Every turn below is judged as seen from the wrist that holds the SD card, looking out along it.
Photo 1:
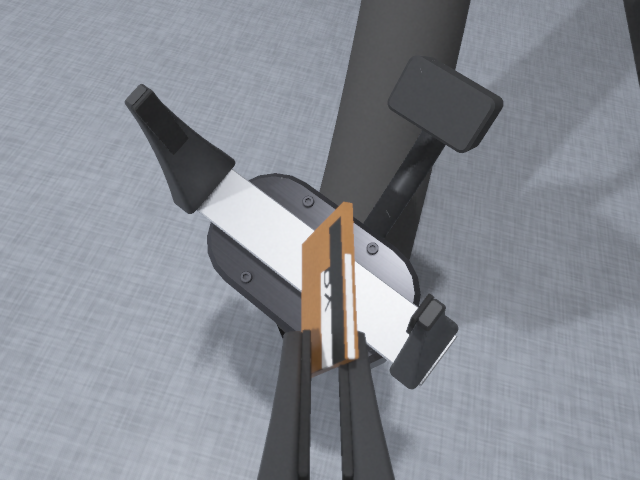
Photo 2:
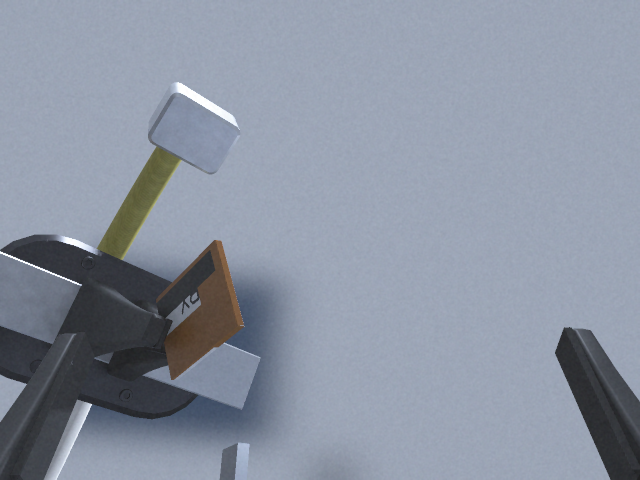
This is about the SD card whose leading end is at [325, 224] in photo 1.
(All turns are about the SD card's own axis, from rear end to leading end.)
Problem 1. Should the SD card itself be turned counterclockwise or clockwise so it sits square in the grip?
counterclockwise
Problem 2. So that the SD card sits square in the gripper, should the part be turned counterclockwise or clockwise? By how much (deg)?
counterclockwise, 23 degrees
